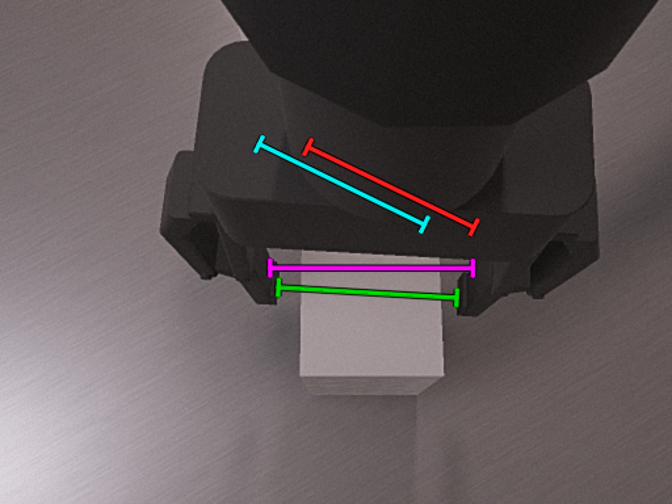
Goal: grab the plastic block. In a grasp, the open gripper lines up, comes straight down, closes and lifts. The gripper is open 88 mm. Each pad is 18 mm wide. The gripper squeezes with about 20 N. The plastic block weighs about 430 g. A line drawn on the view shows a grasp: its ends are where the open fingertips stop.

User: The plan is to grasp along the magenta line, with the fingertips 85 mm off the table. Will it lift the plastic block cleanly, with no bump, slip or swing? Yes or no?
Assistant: Yes
